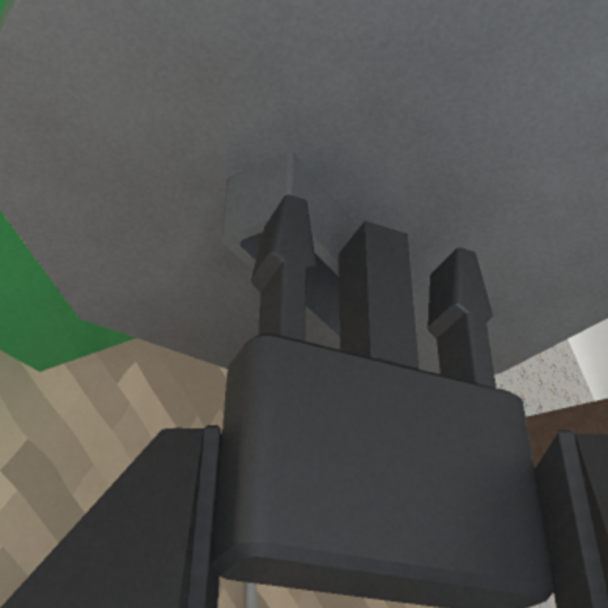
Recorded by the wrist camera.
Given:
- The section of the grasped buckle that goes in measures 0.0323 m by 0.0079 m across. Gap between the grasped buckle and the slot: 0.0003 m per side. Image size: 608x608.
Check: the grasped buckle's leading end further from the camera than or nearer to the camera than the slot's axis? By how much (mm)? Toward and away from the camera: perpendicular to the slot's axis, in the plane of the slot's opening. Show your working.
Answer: Leading end at [372, 240], slot at [320, 290]
Gap along the axis ≈ 2.5 mm
Pushed straight in, it lands at [371, 227]
Its miss has a component of 61.7 px nearer to the camera
Scale that way ≈ 4.09 px/mm
Offset = 61.7 / 4.09 = 15.1 mm
Final answer: Nearer, 15.1 mm

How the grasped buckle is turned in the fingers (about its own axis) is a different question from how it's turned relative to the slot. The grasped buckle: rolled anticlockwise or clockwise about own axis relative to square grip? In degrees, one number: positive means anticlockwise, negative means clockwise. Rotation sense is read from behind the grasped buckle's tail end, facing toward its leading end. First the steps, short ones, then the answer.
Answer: Across its leading end, its midline runs from [274, 211] to [462, 267]
Square in the fingers, that would run from [266, 239] to [478, 242]
So it's rolled about 24° clockwise
Final answer: -24

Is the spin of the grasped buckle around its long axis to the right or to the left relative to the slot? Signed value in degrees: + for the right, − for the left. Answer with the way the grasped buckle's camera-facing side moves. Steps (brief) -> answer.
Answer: Across its leading end, its midline runs from [274, 211] to [462, 267]
Matched to the slot, that would run from [317, 178] to [417, 292]
So it's rolled about 34° to the left
Final answer: -34
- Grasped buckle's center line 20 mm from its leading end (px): [378, 369]
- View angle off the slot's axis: 55 degrees
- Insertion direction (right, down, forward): [0.01, -0.80, 0.60]
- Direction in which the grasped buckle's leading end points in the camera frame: [0.01, -0.80, 0.60]
